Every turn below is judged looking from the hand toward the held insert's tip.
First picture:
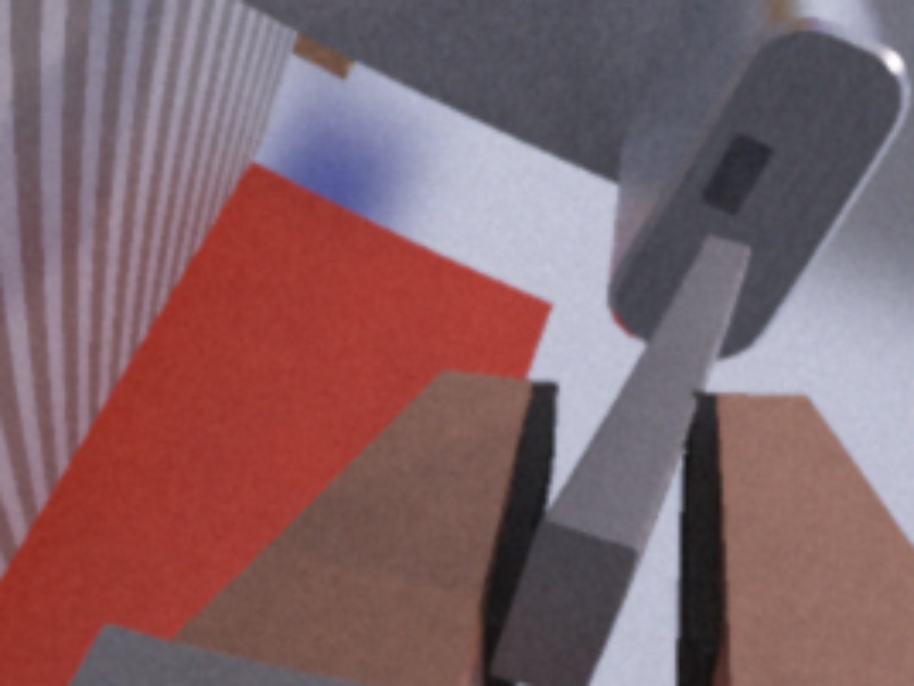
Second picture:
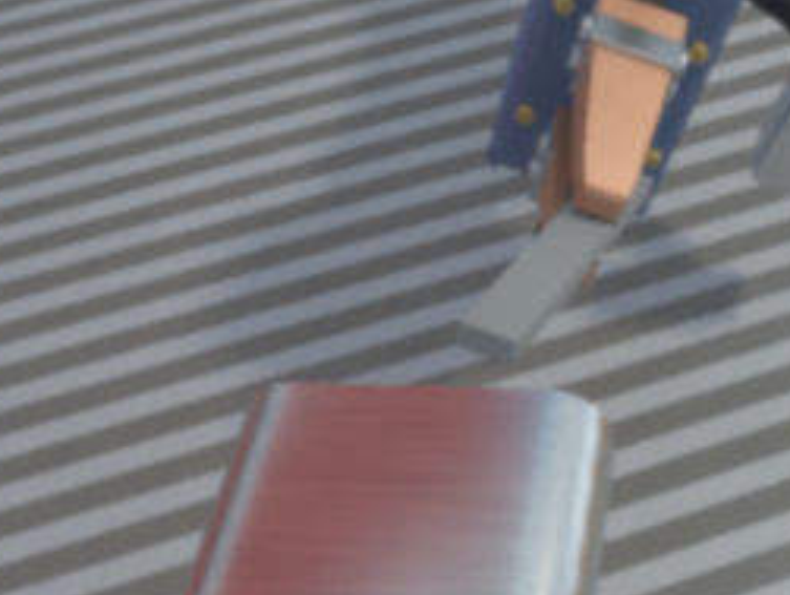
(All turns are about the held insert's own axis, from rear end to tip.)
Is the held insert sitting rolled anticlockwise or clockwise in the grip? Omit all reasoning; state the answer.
Clockwise
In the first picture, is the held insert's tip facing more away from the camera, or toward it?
Away
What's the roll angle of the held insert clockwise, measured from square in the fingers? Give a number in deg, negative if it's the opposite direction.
+11
